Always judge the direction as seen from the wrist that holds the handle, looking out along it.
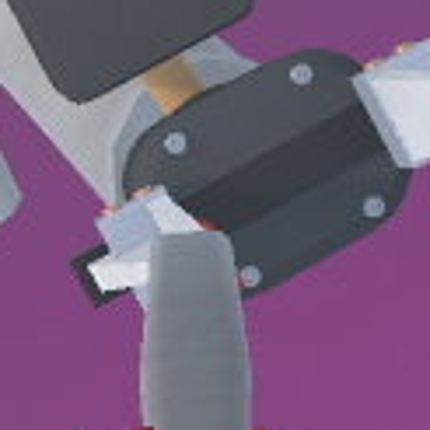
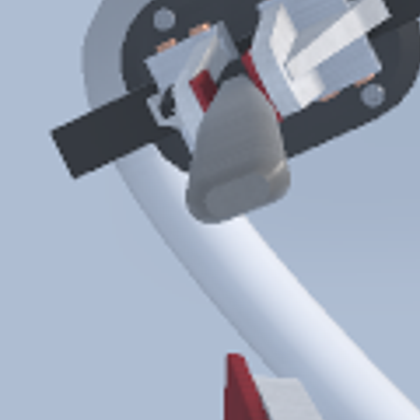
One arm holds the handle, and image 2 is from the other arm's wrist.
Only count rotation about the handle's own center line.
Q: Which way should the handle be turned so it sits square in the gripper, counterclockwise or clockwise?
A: clockwise
